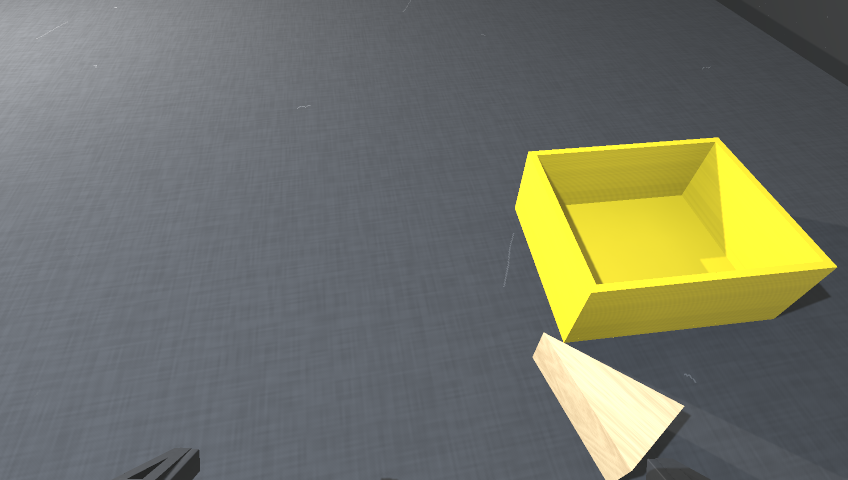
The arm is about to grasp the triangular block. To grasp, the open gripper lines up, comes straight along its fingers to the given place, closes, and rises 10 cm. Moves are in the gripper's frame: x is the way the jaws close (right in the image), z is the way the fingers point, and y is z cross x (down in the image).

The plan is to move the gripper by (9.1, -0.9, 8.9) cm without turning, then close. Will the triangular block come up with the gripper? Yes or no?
No

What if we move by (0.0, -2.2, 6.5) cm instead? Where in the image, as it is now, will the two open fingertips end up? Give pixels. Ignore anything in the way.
(288, 302) and (562, 307)

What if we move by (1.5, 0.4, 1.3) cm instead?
(283, 444) and (675, 453)

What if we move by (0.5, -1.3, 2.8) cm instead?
(266, 362) and (619, 369)
